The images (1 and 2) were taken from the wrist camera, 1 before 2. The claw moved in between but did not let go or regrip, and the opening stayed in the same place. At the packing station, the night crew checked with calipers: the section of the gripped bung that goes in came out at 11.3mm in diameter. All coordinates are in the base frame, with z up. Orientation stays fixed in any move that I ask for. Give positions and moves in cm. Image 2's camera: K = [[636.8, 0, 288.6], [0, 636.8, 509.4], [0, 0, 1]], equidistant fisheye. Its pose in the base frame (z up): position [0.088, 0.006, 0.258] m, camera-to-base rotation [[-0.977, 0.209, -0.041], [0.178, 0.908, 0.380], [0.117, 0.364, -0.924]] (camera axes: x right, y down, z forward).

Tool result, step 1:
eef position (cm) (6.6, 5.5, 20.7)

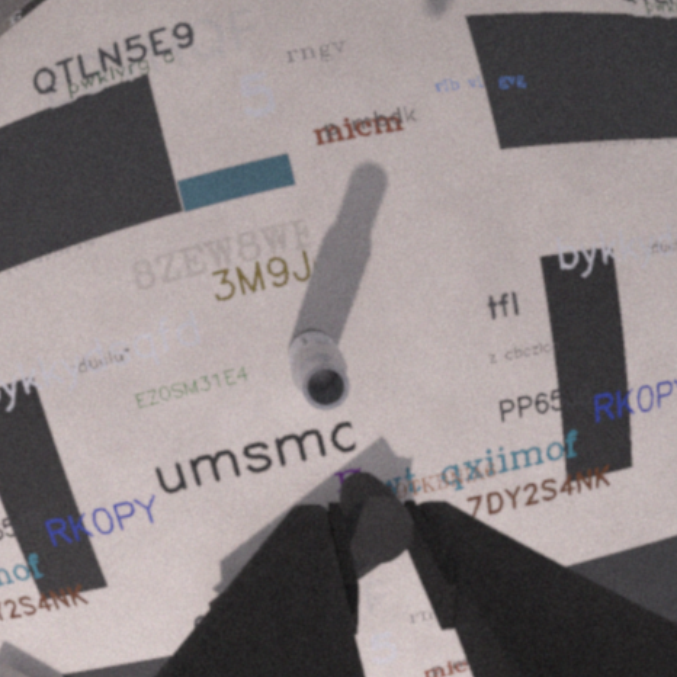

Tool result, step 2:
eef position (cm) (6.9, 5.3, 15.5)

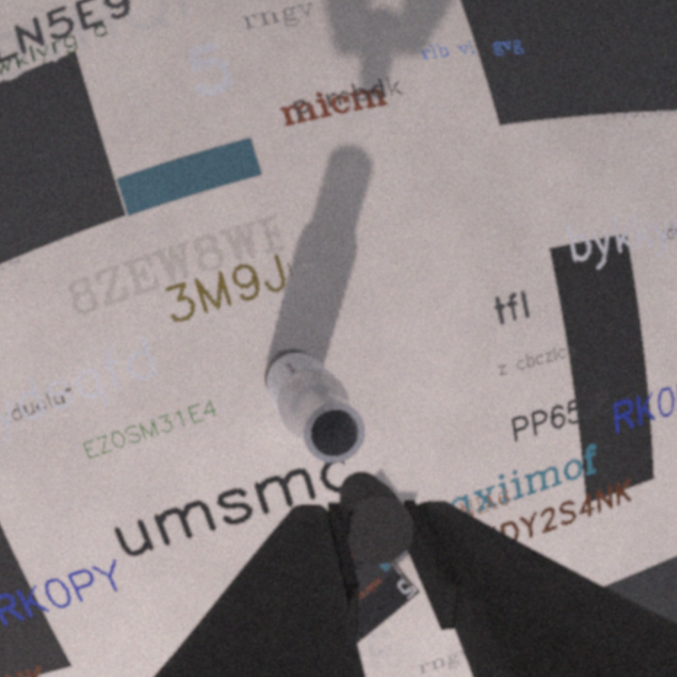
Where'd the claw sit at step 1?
(6.6, 5.5, 20.7)
